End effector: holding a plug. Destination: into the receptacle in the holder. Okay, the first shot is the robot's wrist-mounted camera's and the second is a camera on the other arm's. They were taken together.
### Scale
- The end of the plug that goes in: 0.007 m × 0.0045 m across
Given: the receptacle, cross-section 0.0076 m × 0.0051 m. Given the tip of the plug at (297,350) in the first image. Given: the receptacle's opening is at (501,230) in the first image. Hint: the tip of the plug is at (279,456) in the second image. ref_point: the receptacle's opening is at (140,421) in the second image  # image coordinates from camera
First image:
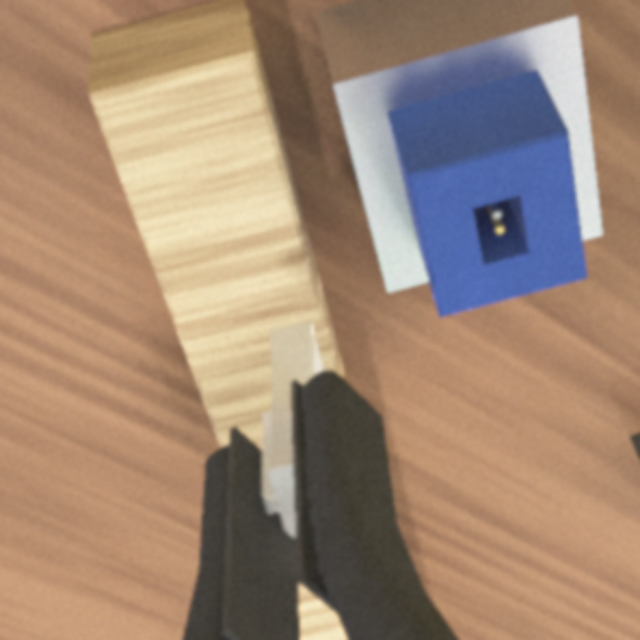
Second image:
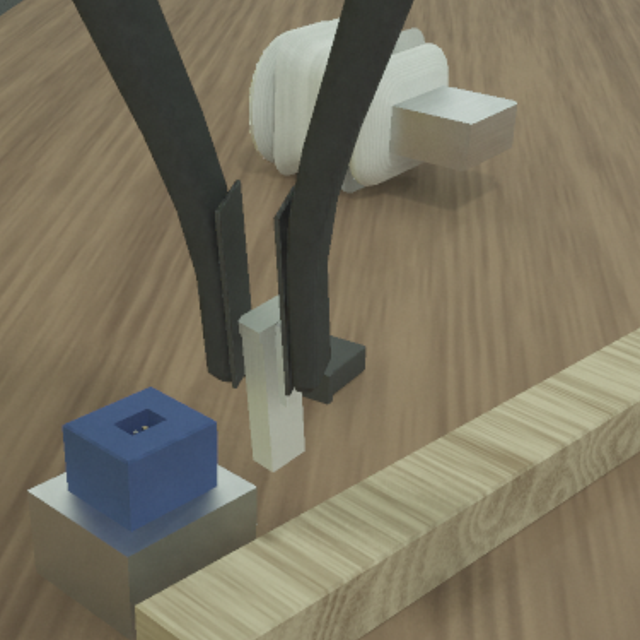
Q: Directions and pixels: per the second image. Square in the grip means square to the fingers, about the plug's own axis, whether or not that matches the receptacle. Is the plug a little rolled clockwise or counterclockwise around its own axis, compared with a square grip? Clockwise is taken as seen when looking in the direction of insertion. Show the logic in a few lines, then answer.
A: Across its leading end, its midline runs from (263,467) to (295,446)
Square in the fingers, that would run from (272,471) to (285,442)
So it's rolled about 29° clockwise
Answer: clockwise
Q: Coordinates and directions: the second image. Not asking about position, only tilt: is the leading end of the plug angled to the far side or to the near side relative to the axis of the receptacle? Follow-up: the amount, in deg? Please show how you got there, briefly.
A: Leading end at (279,456)
20 mm back along its center line: (271,353)
If it were straight, that would be at (282,342)
The difference has a component of 8.7 px to the near side
At about 3.11 px/mm, that's 8.7 / 3.11 = 2.8 mm
Its back end leans asin(2.8 / 20) = 8° that way, so its leading end points to the far side
Answer: 8° to the far side
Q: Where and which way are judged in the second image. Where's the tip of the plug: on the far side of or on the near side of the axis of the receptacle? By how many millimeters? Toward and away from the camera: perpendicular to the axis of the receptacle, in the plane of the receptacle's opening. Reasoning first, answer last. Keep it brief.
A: The second image: leading end at (279,456), receptacle at (140,421)
The first image: leading end at (297,350), receptacle at (501,230)
Let g be the gap along the axis, d the offset away from the second image's camera, and s the offset to the right in the second image
s ≈ 22.4 mm
In the second image it looks -6.4 mm out along the axis: 0.86 g + 0.5 d - 0.03 s = -6.4
In the first image it looks -25.3 mm across the axis (right is positive): 0.62 d - 0.78 s = -25.3
Solving: g = 0.7 mm, d = -12.6 mm
Answer: 12.6 mm to the near side
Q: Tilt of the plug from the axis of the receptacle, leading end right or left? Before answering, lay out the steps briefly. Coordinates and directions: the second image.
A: Leading end at (279,456)
20 mm back along its center line: (271,353)
If it were straight, that would be at (282,342)
The difference has a component of 11.8 px left
At about 6.75 px/mm, that's 11.8 / 6.75 = 1.7 mm
Its back end leans asin(1.7 / 20) = 5° that way, so its leading end points right
Answer: right
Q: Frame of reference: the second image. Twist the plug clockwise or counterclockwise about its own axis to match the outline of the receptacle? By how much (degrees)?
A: 2° counterclockwise
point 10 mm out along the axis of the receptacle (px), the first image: (523,287)
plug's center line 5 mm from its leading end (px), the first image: (298,374)
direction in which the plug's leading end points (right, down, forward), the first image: [-0.03, -0.55, 0.84]
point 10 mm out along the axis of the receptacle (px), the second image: (137,368)
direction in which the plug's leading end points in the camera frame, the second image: [0.05, 0.76, 0.65]
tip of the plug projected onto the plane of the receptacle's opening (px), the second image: (279,460)
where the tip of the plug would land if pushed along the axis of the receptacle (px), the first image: (297,346)
